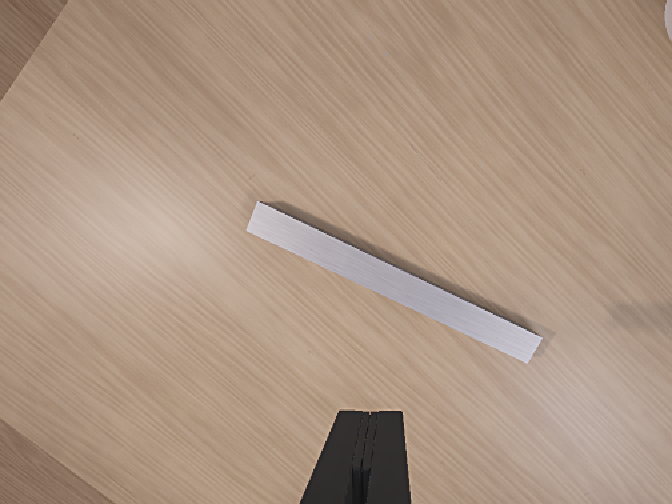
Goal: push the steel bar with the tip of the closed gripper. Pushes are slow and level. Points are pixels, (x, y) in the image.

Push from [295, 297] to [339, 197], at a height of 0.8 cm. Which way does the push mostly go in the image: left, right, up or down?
up

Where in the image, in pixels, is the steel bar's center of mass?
[398, 283]

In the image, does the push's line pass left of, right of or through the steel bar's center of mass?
Left of it

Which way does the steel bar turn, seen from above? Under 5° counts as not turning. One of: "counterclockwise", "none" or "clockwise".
clockwise
